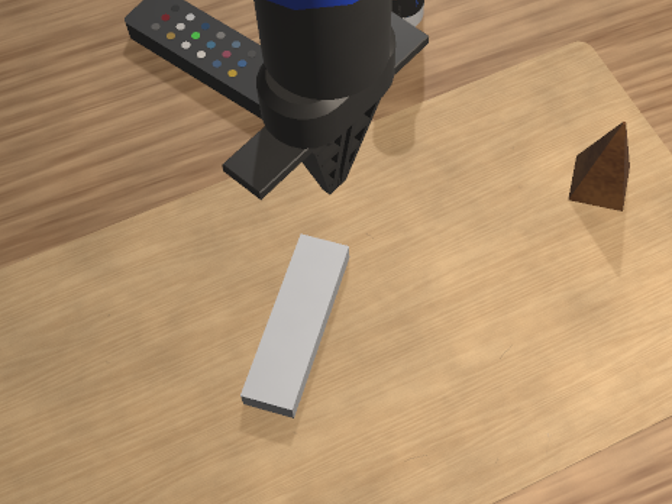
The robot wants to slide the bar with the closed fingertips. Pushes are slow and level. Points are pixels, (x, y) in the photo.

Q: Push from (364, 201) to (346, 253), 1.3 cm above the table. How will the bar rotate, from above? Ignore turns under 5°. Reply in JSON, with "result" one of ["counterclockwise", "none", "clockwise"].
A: {"result": "none"}
